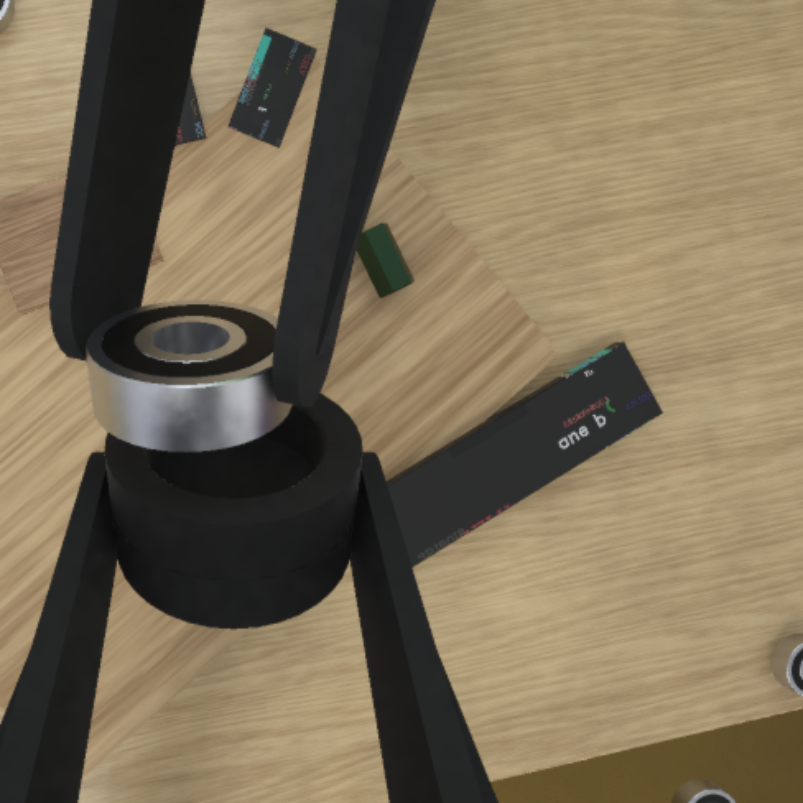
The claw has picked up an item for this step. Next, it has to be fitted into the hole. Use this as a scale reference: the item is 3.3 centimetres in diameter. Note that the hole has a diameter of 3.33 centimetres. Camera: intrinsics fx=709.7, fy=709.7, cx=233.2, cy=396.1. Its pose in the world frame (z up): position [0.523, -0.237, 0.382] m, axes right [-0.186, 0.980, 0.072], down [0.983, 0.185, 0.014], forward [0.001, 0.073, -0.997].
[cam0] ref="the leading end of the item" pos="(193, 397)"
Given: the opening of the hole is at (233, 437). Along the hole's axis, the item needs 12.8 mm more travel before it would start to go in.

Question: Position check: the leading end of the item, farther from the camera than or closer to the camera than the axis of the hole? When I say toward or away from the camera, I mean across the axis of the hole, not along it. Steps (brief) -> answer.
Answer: Leading end at (193, 397), hole at (233, 437)
Gap along the axis ≈ 12.8 mm
Pushed straight in, it lands at (195, 458)
Its miss has a component of 20.6 px closer to the camera
Scale that way ≈ 3.28 px/mm
Offset = 20.6 / 3.28 = 6.3 mm
Final answer: closer

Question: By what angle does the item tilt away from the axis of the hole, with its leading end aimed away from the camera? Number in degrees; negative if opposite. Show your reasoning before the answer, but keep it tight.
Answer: Leading end at (193, 397)
10 mm back along its center line: (190, 342)
If it were straight, that would be at (191, 343)
The difference has a component of 1.5 px farther from the camera
At about 2.92 px/mm, that's 1.5 / 2.92 = 0.5 mm
Its rear end leans asin(0.5 / 10) = 3° that way, so its leading end points closer to the camera
Final answer: -3

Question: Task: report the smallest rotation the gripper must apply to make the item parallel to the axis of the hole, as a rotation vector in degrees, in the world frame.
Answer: [-1, 3, 0]

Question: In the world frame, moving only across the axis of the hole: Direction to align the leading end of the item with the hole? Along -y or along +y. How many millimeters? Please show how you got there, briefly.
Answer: Move right ≈ 7.0 mm, along [-0.20, 0.98, 0.04]
Move farther from the camera ≈ 6.3 mm, along [-0.51, -0.07, -0.86]
y: 7.0 × 0.98 + 6.3 × -0.07 = 6.4 mm
Final answer: +y, 6.4 mm

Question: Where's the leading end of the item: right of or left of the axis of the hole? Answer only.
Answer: left

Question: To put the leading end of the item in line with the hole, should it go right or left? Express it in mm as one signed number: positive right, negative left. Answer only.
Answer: 7.0

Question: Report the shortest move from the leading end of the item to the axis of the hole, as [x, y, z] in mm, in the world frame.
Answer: [-4.6, 6.4, -5.1]

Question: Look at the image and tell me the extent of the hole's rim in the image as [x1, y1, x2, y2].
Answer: [142, 390, 324, 495]

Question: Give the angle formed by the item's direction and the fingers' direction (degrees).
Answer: 29°

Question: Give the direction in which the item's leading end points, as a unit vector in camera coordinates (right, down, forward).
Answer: [0.01, 0.87, 0.48]
